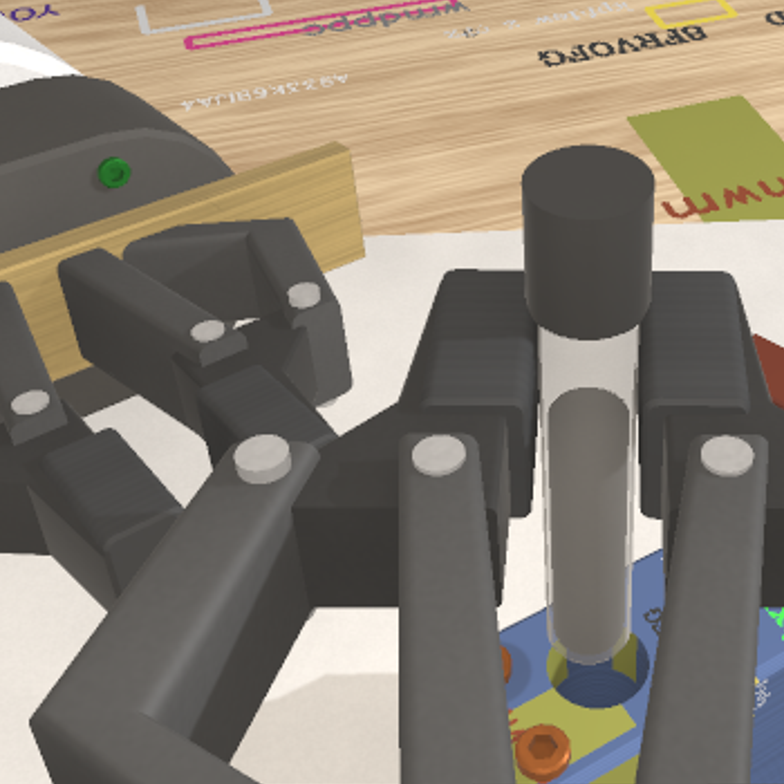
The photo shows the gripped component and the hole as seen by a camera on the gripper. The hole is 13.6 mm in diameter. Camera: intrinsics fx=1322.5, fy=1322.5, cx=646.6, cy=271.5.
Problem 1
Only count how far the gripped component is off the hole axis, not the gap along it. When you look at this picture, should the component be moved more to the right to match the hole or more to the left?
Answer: right
